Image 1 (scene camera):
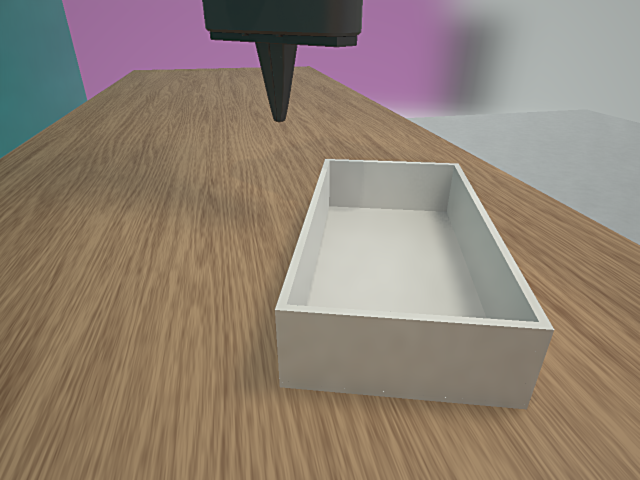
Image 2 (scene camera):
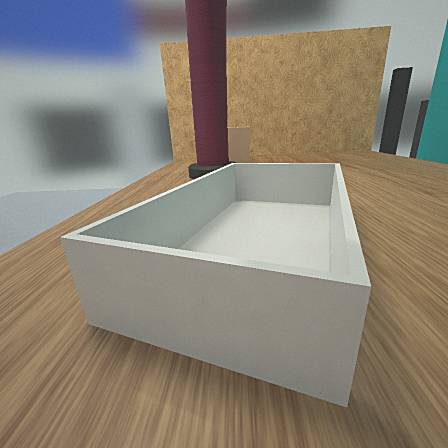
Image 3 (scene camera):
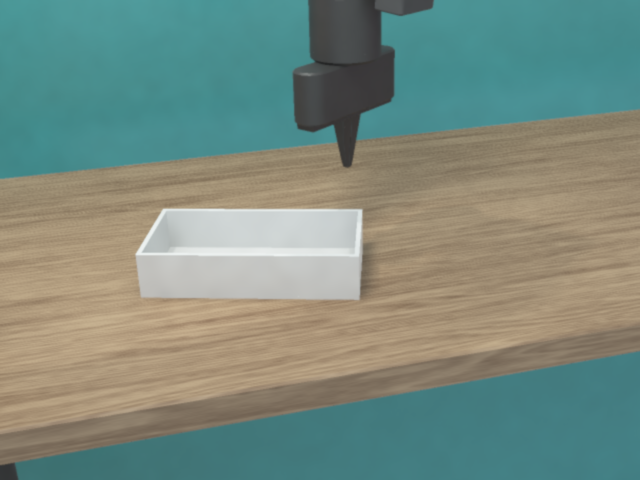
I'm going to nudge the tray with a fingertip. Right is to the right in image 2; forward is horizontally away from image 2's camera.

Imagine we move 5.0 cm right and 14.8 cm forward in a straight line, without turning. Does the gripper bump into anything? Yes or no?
No
